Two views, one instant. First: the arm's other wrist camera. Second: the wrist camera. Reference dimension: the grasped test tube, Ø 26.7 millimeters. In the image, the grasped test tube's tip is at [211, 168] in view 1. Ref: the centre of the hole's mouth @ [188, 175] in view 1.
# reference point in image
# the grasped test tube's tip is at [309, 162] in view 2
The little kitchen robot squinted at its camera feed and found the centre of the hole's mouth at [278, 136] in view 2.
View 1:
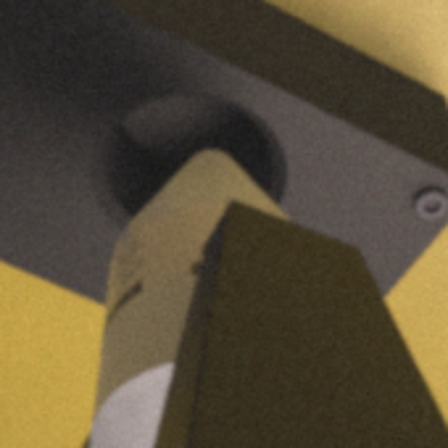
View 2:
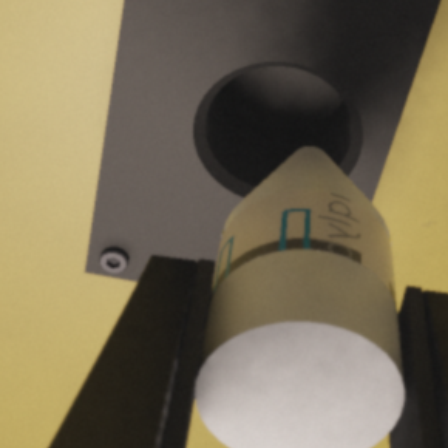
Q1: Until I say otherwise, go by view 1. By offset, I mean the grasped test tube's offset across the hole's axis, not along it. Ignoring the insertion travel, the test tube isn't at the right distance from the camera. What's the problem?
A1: It's too close to the camera.
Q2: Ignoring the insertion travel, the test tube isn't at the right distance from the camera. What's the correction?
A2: Move it farther from the camera.
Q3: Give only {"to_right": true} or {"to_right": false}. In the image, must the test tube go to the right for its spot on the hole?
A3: {"to_right": false}
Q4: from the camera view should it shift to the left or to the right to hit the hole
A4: to the left
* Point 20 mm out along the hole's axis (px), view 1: [186, 257]
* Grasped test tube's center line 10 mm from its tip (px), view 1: [211, 208]
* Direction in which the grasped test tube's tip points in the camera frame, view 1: [0.00, -0.52, 0.86]
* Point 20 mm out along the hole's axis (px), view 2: [271, 202]
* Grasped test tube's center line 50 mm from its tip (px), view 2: [300, 376]
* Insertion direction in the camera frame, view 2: [-0.02, -0.51, 0.86]
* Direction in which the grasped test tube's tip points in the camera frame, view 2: [-0.02, -0.51, 0.86]
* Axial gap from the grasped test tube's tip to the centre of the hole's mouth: 5.2 mm
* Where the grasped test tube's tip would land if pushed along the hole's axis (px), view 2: [310, 146]
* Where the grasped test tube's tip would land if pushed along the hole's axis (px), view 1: [211, 149]
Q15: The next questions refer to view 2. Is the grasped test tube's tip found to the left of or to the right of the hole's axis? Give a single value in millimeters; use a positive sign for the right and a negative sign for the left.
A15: +6.0
